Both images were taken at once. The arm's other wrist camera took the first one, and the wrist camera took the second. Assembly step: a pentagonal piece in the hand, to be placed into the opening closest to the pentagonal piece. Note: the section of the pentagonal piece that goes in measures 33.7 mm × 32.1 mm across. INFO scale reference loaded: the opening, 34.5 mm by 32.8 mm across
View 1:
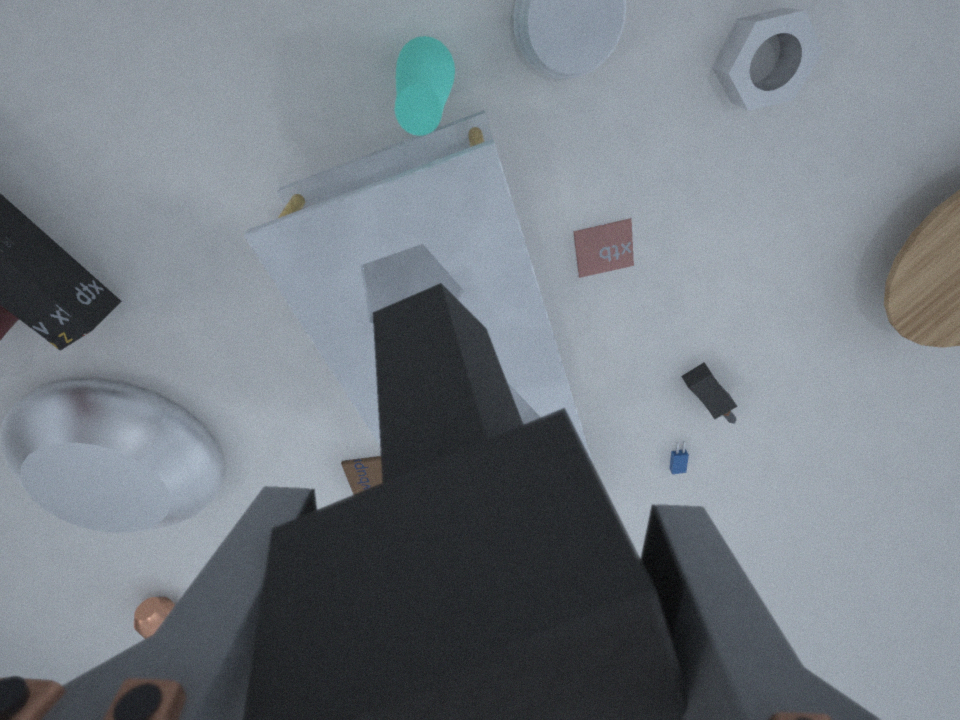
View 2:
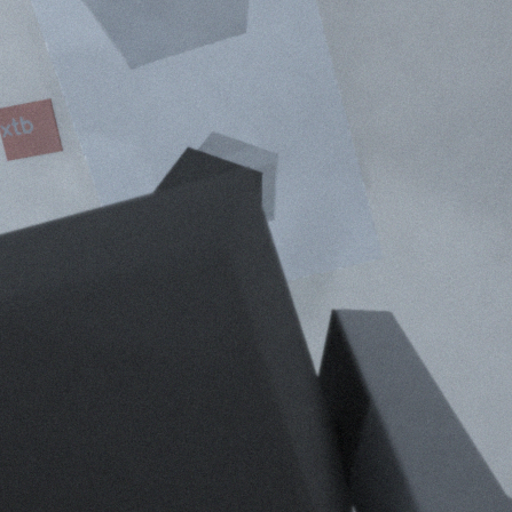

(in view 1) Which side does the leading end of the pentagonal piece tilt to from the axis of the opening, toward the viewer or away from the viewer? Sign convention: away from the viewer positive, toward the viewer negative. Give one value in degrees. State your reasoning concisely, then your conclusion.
Leading end at (427, 336)
50 mm back along its center line: (452, 458)
If it were straight, that would be at (421, 463)
The difference has a component of 4.6 px toward the viewer
At about 3.22 px/mm, that's 4.6 / 3.22 = 1.4 mm
Its tail end leans asin(1.4 / 50) = 2° that way, so its leading end points away from the viewer
So: +2

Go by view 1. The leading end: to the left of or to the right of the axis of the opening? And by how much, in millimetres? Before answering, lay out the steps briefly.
Leading end at (427, 336), opening at (409, 293)
Gap along the axis ≈ 24.9 mm
Pushed straight in, it lands at (429, 295)
Its miss has a component of 19.6 px to the right
Scale that way ≈ 3.04 px/mm
Offset = 19.6 / 3.04 = 6.4 mm
So: Right, 6.4 mm

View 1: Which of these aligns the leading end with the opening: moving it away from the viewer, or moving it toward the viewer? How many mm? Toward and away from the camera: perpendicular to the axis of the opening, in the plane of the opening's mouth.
0.0 mm

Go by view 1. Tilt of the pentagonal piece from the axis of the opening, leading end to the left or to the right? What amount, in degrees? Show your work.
Leading end at (427, 336)
50 mm back along its center line: (452, 458)
If it were straight, that would be at (421, 463)
The difference has a component of 30.5 px to the right
At about 4.6 px/mm, that's 30.5 / 4.6 = 6.6 mm
Its tail end leans asin(6.6 / 50) = 8° that way, so its leading end points to the left
So: Left, 8°
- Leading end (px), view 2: (208, 207)
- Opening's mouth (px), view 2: (228, 185)
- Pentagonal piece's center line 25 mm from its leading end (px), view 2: (193, 241)
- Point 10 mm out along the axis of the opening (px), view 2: (229, 195)
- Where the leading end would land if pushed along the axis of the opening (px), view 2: (208, 182)
